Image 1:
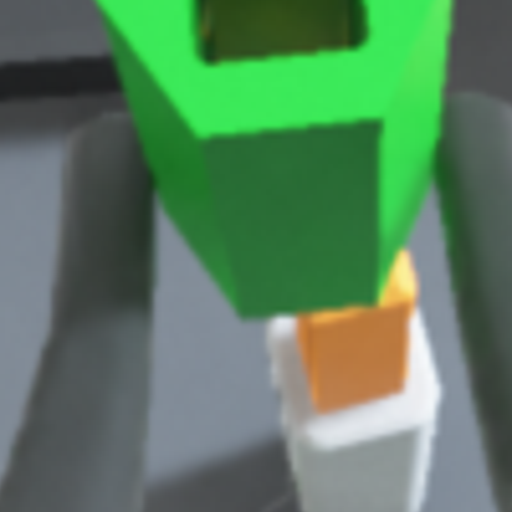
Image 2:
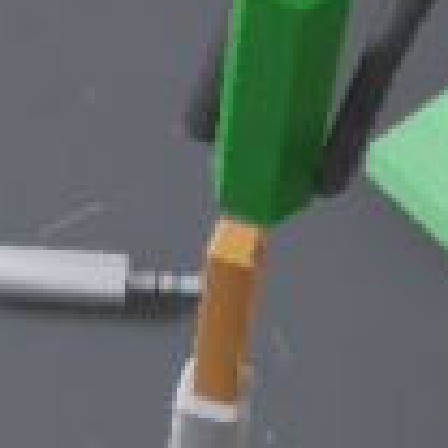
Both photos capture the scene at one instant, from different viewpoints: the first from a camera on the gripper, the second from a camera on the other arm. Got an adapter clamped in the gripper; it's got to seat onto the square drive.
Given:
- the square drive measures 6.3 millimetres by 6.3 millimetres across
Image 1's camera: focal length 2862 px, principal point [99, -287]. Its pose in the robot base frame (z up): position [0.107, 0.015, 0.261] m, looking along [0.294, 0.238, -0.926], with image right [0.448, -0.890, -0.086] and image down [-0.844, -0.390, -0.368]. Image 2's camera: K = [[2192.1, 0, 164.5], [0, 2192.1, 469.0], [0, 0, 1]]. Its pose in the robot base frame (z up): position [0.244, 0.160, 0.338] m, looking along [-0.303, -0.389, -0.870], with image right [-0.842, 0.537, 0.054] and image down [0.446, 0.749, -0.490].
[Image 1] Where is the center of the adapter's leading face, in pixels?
[297, 198]
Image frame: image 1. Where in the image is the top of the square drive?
[347, 253]
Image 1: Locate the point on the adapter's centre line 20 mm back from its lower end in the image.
[287, 104]
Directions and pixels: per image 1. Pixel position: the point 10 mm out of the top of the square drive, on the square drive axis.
[346, 216]
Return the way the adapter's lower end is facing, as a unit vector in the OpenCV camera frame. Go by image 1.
[0.09, 0.37, 0.93]
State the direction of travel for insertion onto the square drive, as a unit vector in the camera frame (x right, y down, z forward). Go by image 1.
[0.09, 0.37, 0.93]
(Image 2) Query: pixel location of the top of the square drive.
[237, 239]
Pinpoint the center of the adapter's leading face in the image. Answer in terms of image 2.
[262, 184]
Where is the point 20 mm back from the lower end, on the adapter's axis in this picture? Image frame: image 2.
[278, 82]
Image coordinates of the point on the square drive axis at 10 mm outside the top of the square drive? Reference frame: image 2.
[243, 193]
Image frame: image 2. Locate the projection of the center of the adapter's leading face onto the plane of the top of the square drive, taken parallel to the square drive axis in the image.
[252, 248]
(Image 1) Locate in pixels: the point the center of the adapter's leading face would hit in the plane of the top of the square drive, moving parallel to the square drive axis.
[303, 251]
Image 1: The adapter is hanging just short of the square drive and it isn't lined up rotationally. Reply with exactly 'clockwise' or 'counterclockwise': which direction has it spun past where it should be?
clockwise
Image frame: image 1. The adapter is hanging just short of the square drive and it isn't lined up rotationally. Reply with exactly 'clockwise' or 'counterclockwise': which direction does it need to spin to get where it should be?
counterclockwise
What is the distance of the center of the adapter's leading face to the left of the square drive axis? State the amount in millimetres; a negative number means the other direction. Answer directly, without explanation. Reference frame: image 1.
2.5
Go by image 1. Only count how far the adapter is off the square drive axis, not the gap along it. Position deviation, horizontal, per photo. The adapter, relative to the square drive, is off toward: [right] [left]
Left
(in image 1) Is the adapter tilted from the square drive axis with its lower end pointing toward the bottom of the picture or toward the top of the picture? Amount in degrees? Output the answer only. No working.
0.0°
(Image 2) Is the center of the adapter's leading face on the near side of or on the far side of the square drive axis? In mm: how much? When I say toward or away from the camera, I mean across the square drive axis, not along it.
1.1 mm to the near side
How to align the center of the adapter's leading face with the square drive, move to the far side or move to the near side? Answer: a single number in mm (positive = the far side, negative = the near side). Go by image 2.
1.1
